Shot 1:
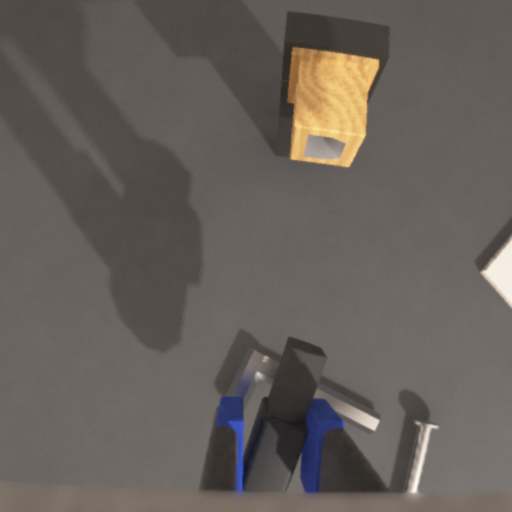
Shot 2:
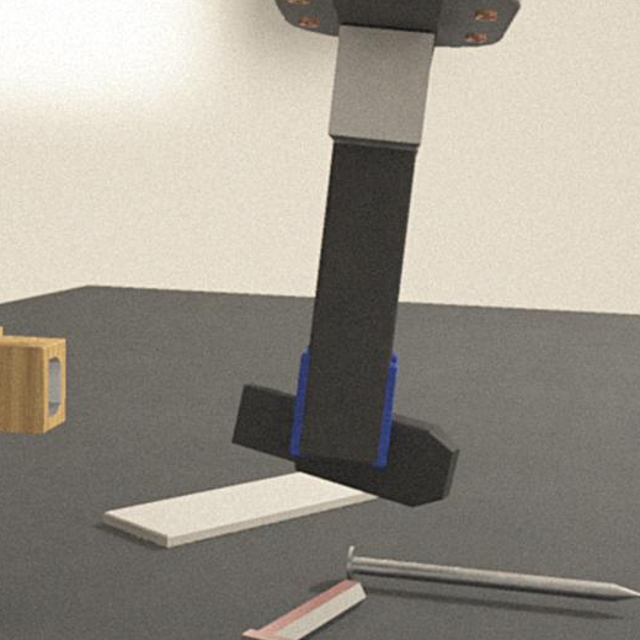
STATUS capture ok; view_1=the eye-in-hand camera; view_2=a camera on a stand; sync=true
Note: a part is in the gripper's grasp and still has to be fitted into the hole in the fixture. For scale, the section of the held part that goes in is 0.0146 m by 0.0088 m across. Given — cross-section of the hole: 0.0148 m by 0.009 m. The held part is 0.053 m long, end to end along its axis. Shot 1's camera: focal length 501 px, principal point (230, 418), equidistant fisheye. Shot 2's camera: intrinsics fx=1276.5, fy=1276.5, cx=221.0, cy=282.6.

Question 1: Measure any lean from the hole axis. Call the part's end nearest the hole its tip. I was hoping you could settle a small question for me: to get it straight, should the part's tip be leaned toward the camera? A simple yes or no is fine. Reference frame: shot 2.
Yes
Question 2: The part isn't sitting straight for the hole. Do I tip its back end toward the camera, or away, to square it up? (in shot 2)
Away
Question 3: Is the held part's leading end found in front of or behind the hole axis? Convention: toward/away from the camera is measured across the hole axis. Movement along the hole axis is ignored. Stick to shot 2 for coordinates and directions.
behind
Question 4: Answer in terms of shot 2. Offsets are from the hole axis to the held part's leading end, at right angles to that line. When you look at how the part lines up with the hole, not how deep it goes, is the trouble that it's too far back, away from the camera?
Yes
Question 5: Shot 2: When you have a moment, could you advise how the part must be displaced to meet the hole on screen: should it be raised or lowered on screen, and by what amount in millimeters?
Raised, 3.5 mm
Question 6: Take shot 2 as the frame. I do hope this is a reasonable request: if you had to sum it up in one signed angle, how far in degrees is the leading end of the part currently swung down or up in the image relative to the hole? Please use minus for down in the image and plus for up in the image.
+12°
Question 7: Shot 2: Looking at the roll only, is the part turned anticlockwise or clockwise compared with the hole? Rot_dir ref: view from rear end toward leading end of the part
clockwise
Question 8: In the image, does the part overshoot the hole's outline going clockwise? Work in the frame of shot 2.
Yes.
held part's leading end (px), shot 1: (307, 346)
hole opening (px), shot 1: (324, 148)
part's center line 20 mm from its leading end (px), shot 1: (281, 422)
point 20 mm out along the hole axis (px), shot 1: (317, 226)
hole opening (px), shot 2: (54, 385)
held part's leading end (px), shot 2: (244, 411)
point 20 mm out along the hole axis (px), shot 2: (131, 390)
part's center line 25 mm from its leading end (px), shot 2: (339, 440)
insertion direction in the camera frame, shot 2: [-0.97, -0.04, 0.22]
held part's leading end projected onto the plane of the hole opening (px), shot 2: (56, 399)
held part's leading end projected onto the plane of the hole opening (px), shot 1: (326, 154)
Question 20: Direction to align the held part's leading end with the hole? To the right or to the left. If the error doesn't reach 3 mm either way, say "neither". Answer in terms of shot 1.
neither
